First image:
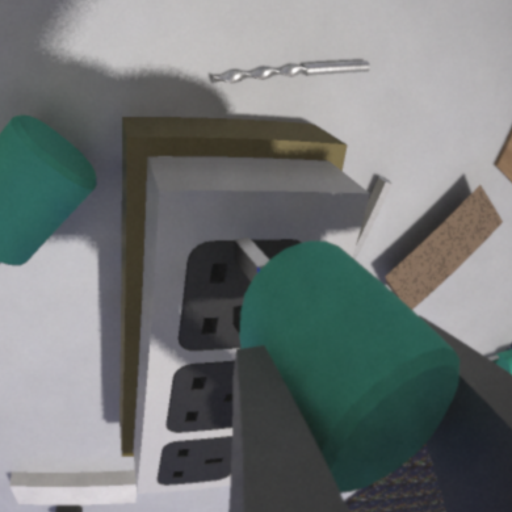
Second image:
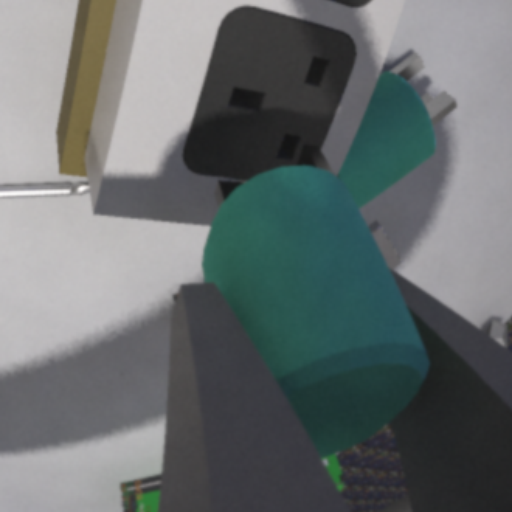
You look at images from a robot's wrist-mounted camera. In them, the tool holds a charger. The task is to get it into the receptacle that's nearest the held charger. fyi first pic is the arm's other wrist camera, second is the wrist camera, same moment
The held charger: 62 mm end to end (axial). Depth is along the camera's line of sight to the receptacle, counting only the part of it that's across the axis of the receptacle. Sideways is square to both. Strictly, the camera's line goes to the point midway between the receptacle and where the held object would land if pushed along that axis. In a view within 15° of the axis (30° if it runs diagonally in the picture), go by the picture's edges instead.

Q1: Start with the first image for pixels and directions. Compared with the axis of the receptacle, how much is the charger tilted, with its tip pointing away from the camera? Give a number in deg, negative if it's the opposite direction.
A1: 1.1
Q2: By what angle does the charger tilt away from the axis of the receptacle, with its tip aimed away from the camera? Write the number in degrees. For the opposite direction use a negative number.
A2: 1.1
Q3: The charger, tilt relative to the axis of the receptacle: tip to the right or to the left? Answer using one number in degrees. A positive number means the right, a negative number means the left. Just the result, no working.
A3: -6.9
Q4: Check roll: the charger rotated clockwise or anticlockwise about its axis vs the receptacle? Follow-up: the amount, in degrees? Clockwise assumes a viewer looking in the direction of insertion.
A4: 6.8 degrees anticlockwise
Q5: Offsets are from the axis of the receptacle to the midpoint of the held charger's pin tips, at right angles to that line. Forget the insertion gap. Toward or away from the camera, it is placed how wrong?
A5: Too much toward the camera
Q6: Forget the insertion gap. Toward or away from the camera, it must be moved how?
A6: Away from the camera
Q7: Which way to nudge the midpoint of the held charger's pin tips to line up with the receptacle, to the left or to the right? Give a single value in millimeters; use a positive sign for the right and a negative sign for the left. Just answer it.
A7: -11
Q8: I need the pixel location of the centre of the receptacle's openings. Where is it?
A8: (241, 299)
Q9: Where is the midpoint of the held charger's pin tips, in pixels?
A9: (269, 275)
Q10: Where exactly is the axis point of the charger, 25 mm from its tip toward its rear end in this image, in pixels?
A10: (311, 326)
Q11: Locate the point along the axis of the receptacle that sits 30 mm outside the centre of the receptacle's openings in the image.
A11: (269, 364)
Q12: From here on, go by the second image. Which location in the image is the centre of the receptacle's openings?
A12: (272, 104)
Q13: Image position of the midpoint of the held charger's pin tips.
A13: (259, 188)
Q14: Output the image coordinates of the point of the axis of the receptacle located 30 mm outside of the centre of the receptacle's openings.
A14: (327, 169)
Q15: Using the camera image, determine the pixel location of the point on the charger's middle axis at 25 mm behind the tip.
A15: (285, 262)
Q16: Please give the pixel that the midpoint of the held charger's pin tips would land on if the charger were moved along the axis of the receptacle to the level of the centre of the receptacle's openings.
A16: (243, 163)
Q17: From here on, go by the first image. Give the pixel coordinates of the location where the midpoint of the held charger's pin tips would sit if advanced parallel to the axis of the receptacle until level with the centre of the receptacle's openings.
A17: (257, 254)
